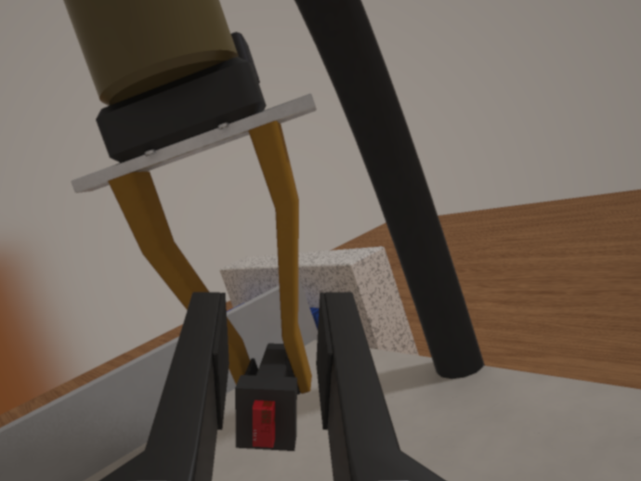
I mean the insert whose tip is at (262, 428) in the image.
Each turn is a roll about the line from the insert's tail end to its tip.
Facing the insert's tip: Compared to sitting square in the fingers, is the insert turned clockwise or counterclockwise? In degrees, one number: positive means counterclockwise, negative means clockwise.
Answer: -19

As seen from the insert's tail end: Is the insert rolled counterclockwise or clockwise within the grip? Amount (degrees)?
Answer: Counterclockwise, 19 degrees

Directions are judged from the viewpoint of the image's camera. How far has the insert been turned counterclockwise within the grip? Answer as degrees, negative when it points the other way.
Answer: -19
